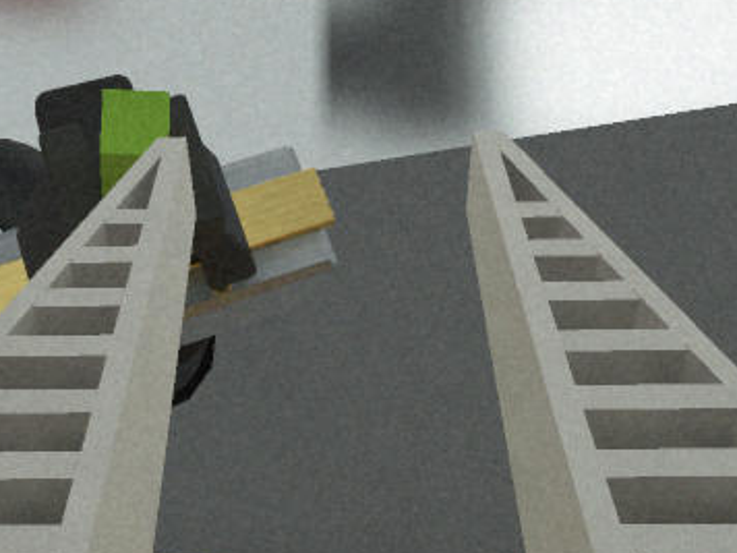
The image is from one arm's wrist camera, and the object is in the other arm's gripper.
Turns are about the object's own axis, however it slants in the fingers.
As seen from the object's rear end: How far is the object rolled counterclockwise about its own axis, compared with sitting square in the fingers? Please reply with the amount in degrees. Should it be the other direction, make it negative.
19
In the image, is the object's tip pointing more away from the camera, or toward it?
Toward
